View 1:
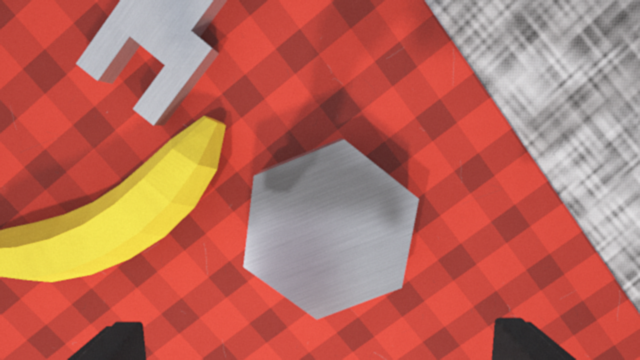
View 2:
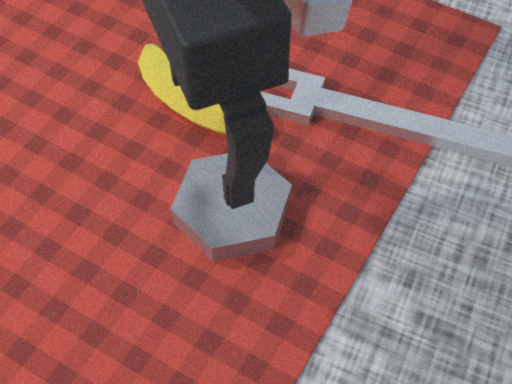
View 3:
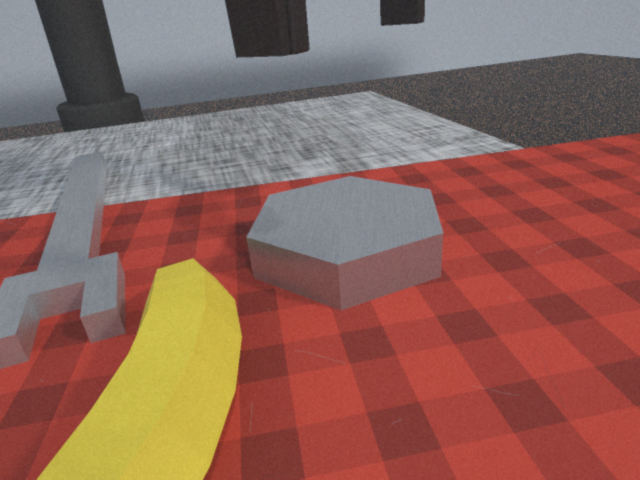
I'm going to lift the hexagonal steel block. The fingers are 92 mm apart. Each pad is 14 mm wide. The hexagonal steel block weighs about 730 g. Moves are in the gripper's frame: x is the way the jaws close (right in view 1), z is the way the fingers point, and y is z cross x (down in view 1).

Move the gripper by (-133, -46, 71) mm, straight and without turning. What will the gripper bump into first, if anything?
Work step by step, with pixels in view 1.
Path of the gripper's tip: (319, 348) to (21, 156)
Height above the table: 87 mm to 17 mm
After 138 mm, a finger hits the banana at (156, 189).
Answer: The banana
